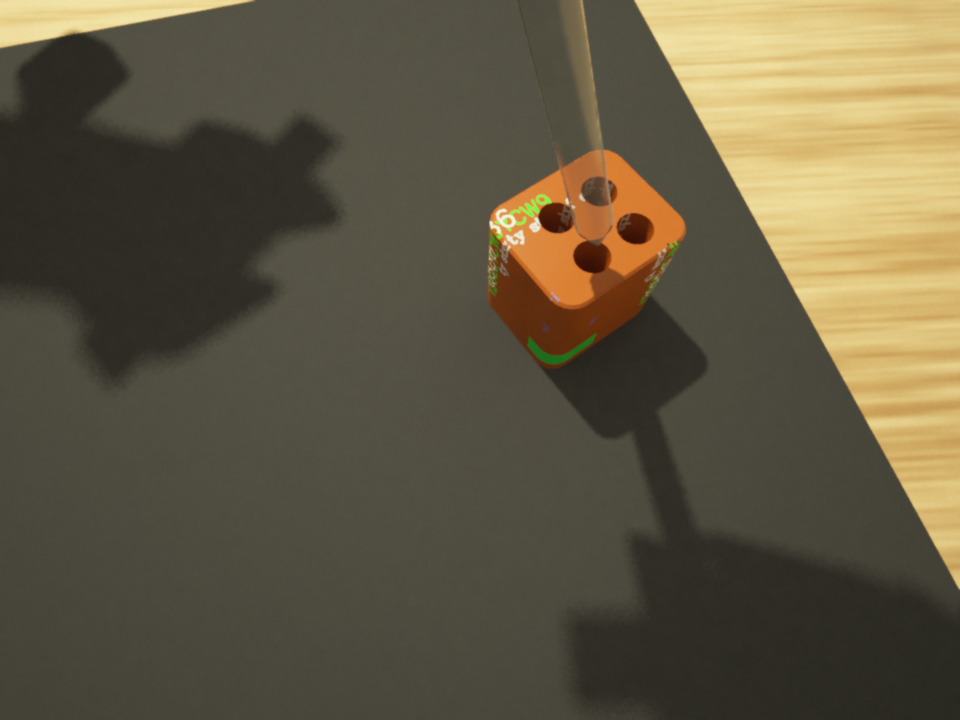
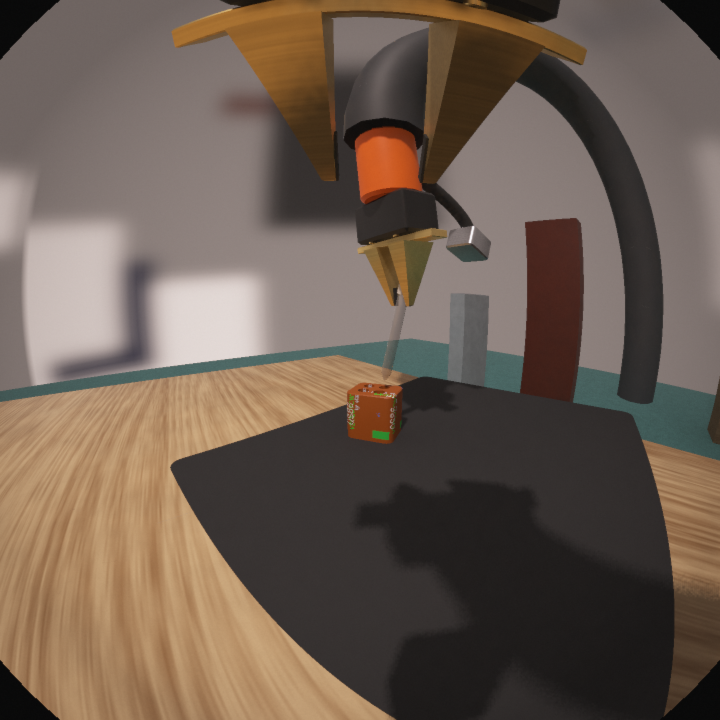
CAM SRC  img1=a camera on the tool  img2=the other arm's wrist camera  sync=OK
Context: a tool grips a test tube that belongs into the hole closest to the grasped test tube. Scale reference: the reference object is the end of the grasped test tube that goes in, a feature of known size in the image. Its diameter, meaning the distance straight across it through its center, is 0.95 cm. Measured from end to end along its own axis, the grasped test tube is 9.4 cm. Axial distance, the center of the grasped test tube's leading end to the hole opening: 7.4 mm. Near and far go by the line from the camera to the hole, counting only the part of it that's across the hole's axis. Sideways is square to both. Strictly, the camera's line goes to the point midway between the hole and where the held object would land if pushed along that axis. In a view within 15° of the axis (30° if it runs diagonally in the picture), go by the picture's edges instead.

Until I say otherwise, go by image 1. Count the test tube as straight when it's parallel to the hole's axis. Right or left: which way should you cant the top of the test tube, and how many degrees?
Right, 15.7 degrees

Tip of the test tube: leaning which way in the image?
Right

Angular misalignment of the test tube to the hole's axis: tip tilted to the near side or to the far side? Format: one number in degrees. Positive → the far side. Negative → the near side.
7.0

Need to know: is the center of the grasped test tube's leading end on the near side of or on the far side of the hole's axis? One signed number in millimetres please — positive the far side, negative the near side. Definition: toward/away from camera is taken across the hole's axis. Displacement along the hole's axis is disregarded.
0

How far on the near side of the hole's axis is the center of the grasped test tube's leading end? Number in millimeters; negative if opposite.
0
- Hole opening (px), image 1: (592, 256)
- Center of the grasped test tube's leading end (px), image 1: (597, 241)
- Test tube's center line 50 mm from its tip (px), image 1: (568, 96)
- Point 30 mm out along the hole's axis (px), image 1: (617, 184)
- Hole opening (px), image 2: (384, 387)
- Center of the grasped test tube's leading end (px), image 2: (384, 380)
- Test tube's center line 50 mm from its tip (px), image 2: (395, 332)
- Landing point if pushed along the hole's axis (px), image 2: (384, 387)
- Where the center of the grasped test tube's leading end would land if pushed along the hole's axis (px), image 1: (592, 256)
